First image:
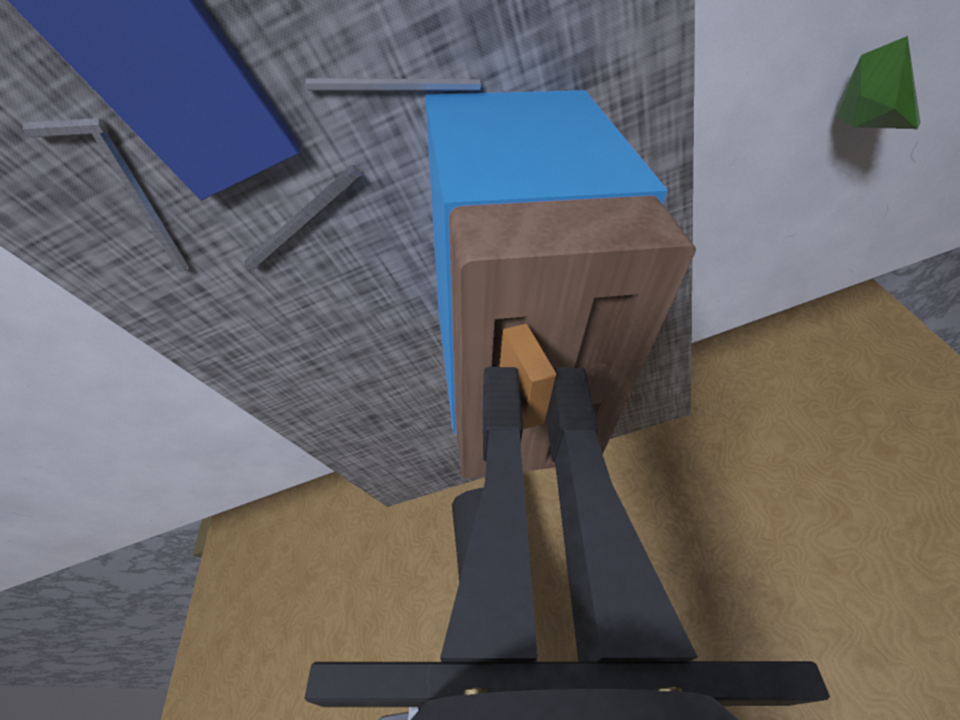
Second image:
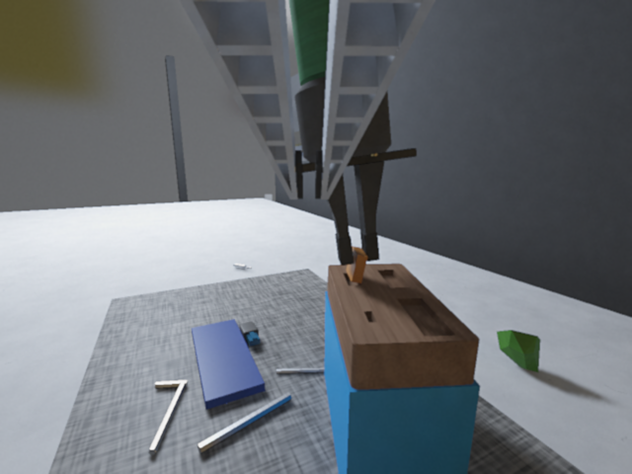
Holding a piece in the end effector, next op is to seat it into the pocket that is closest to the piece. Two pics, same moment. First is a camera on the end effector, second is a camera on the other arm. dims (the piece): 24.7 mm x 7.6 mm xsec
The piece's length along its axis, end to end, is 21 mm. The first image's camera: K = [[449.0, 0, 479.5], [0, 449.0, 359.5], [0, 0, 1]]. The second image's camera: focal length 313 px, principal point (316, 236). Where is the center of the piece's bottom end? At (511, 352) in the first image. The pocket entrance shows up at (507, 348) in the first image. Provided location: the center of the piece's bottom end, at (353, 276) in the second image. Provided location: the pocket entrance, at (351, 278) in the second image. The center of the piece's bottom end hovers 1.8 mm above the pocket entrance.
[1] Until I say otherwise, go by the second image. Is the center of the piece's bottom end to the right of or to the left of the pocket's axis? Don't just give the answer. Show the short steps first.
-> Leading end at (353, 276), pocket at (351, 278)
Gap along the axis ≈ 1.8 mm
Pushed straight in, it lands at (353, 279)
Its miss has a component of 1.2 px to the right
Scale that way ≈ 1.28 px/mm
Offset = 1.2 / 1.28 = 0.9 mm
Final answer: Right
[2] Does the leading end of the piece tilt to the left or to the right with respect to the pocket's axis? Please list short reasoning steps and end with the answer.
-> Leading end at (353, 276)
20 mm back along its center line: (359, 252)
If it were straight, that would be at (354, 252)
The difference has a component of 5.0 px to the right
At about 1.31 px/mm, that's 5.0 / 1.31 = 3.8 mm
Its back end leans asin(3.8 / 20) = 11° that way, so its leading end points to the left
Final answer: Left
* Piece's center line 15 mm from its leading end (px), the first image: (529, 387)
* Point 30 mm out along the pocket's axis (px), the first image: (527, 425)
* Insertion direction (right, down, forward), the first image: [-0.14, -0.75, 0.65]
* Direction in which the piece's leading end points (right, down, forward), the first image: [-0.33, -0.72, 0.61]
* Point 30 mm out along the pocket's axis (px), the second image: (353, 241)
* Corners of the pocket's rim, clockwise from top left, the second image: (342, 272), (355, 272), (362, 285), (348, 285)
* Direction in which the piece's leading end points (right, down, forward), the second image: [-0.20, 0.95, 0.22]
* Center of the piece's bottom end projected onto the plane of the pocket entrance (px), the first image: (510, 348)
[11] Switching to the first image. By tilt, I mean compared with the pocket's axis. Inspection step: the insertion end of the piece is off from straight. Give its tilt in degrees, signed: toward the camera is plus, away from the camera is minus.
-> 3°
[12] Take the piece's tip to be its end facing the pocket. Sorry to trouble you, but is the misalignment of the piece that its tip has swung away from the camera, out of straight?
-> No
